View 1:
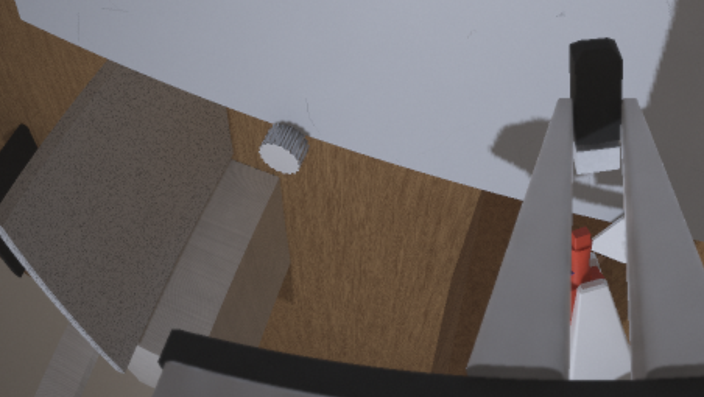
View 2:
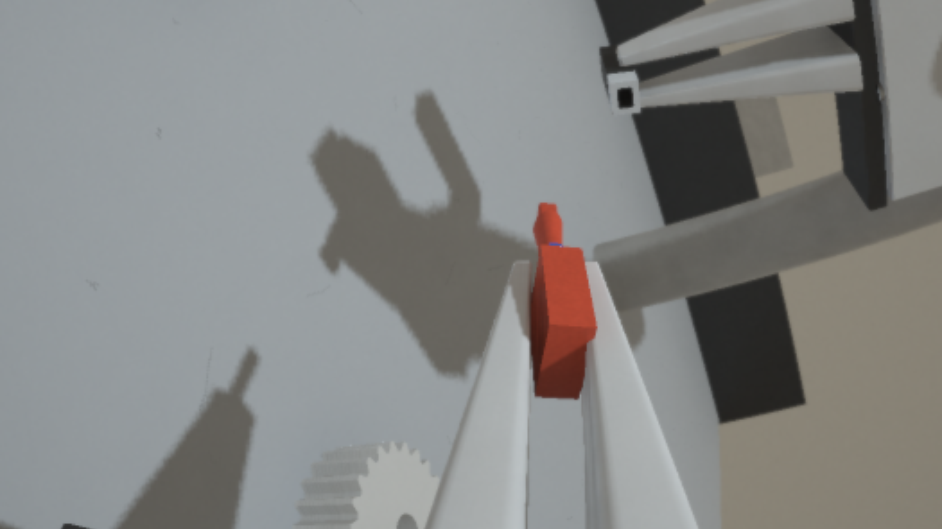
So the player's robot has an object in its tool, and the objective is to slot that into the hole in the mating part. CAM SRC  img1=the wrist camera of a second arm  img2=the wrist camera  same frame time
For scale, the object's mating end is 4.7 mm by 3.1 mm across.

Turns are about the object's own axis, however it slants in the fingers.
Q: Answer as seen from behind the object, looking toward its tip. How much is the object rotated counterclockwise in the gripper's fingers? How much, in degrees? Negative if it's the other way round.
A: -8
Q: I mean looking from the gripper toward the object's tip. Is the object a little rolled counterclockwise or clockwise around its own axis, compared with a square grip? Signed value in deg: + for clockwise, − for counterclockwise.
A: 8
